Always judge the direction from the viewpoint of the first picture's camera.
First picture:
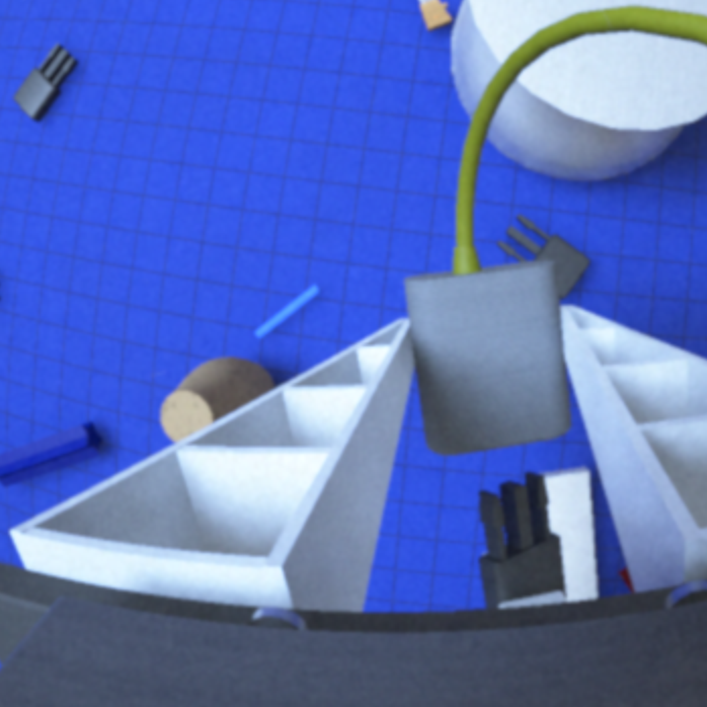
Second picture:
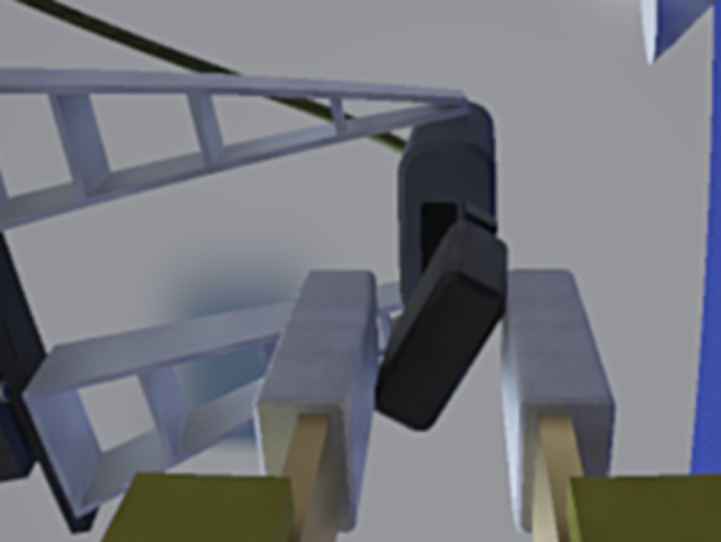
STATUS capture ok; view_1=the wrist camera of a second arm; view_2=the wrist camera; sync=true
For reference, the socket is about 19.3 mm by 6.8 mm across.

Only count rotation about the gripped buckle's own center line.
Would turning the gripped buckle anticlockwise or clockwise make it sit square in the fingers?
clockwise
